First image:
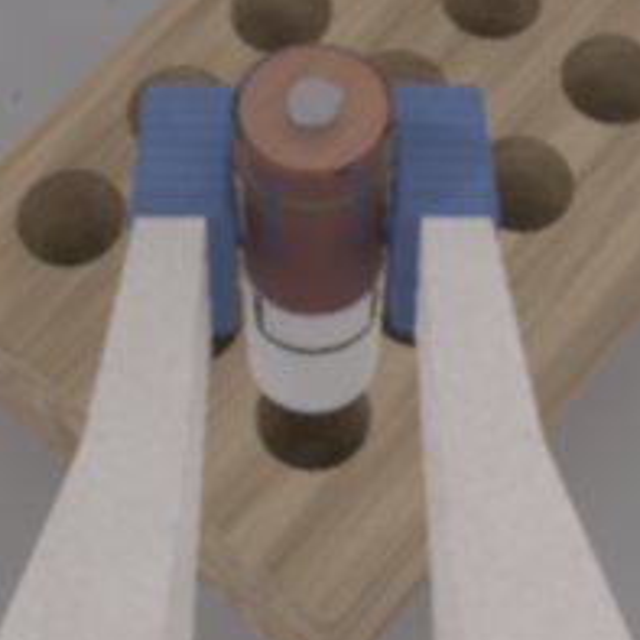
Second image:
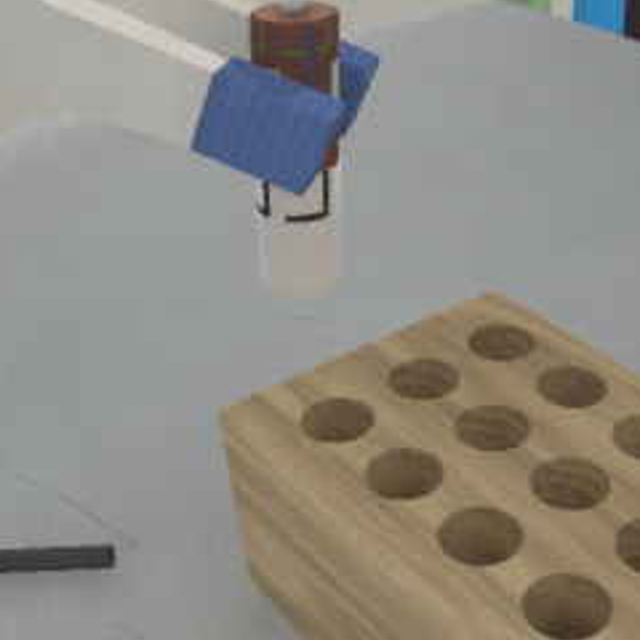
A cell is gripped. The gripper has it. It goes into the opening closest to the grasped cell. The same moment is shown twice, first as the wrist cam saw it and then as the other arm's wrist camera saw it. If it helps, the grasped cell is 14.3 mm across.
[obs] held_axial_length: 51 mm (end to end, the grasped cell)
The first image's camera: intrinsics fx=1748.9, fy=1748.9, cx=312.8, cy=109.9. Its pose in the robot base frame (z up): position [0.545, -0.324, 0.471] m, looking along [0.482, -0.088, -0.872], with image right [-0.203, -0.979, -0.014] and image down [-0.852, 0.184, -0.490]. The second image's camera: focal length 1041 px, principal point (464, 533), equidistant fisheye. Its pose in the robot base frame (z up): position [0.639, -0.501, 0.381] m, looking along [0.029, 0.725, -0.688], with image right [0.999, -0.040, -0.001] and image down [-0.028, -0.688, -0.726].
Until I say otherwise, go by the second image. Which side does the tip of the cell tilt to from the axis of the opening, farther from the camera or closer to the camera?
farther

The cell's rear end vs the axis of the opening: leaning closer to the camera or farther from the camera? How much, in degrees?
closer, 1.9 degrees

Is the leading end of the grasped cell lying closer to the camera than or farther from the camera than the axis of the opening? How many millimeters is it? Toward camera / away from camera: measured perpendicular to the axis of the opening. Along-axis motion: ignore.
farther, 1.0 mm

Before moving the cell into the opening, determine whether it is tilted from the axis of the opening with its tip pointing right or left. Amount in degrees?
left, 3.0 degrees
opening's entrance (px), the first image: (313, 415)
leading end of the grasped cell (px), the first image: (313, 353)
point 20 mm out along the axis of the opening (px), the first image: (310, 357)
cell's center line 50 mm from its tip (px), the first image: (313, 107)
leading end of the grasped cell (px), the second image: (301, 276)
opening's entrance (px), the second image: (337, 419)
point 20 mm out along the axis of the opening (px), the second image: (329, 334)
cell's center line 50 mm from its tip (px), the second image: (294, 11)
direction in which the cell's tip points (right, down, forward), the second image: [-0.06, 0.71, 0.70]
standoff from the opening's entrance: 32.5 mm
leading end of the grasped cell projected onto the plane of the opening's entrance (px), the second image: (316, 419)
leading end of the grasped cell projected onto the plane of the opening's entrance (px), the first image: (316, 447)
